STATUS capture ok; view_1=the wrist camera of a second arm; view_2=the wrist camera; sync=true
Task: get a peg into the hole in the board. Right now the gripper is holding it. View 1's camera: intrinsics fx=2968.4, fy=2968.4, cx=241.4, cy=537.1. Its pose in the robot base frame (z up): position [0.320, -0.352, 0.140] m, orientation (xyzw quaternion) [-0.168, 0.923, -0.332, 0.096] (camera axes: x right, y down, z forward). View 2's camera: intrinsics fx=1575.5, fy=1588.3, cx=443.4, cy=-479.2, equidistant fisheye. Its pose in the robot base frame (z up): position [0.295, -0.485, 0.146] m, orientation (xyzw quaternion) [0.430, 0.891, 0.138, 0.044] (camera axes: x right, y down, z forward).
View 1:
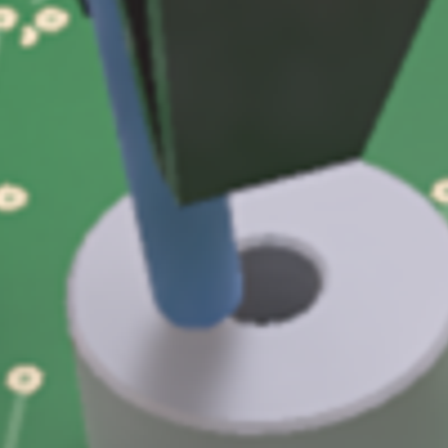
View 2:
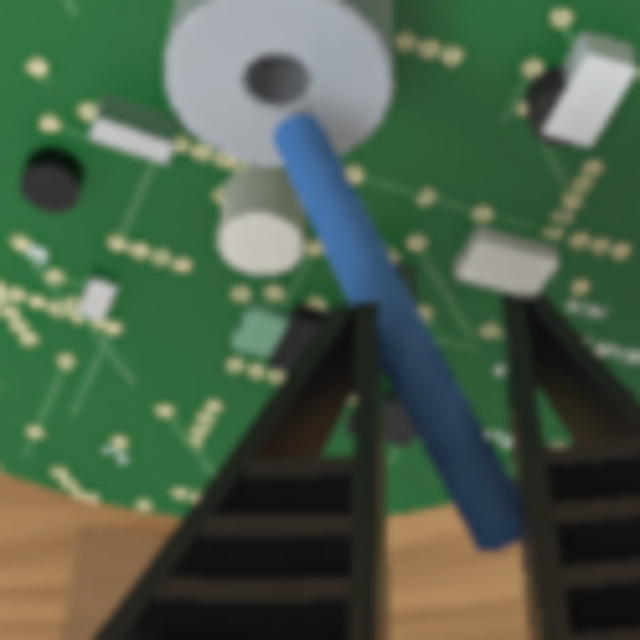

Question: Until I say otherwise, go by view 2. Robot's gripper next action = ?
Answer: Tilt the peg's rear end 21° to the left and 4° toward the viewer, pivoting on its tip. Shift the peg 0.19 cm to the left and 0.34 cm toward the viewer. Then push it straight in.
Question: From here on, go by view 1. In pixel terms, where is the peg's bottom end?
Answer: (196, 287)
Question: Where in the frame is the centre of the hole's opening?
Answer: (264, 279)
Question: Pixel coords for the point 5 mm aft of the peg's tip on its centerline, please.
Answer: (188, 242)
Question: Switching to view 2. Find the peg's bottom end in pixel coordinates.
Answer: (297, 132)
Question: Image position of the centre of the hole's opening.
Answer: (278, 82)
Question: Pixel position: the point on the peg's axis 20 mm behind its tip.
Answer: (384, 307)
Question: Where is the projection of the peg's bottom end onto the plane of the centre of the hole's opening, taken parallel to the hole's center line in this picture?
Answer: (298, 117)
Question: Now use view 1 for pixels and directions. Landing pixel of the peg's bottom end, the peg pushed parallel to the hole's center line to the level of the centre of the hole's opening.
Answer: (200, 319)
